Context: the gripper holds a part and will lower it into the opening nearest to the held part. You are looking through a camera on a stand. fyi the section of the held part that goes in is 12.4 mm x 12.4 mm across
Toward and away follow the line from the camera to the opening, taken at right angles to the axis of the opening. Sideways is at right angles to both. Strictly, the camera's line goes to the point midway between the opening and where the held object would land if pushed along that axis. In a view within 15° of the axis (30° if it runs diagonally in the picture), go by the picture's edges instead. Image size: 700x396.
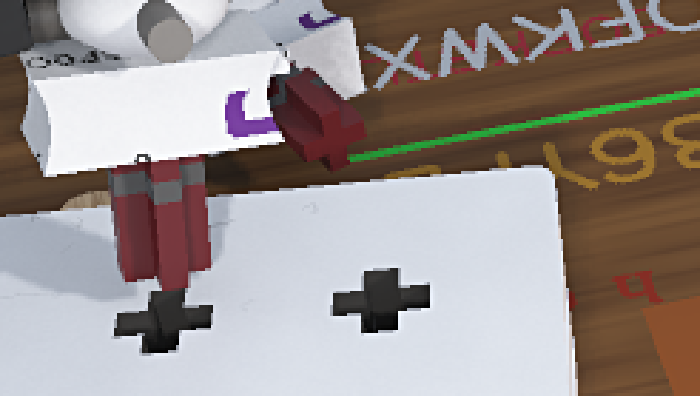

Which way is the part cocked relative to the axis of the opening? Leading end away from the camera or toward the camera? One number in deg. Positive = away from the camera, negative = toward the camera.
-9

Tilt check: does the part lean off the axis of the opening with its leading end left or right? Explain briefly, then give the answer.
Leading end at [165, 270]
30 mm back along its center line: [146, 72]
If it were straight, that would be at [112, 94]
The difference has a component of 40.2 px right
At about 7.68 px/mm, that's 40.2 / 7.68 = 5.2 mm
Its upper end leans asin(5.2 / 30) = 10° that way, so its leading end points left
Answer: left

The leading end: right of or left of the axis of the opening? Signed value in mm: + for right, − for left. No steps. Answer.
2.3

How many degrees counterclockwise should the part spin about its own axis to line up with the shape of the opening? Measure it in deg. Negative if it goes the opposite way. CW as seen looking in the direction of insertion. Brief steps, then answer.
Across its leading end, its midline runs from [123, 277] to [206, 263]
Matched to the opening, that would run from [122, 269] to [207, 270]
So it's rolled about 21° counterclockwise
Answer: -21

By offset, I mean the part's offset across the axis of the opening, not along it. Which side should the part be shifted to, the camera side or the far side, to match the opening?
The camera side, 5.7 mm.

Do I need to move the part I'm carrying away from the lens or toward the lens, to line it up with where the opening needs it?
I need to move it toward the lens.

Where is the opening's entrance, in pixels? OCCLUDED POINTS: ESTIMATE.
[163, 320]

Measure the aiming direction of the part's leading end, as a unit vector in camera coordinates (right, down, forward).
[-0.05, 0.83, 0.56]

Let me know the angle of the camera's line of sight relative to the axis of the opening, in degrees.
51°

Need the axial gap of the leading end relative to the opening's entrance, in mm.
4.2 mm

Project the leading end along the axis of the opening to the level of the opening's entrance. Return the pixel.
[172, 292]
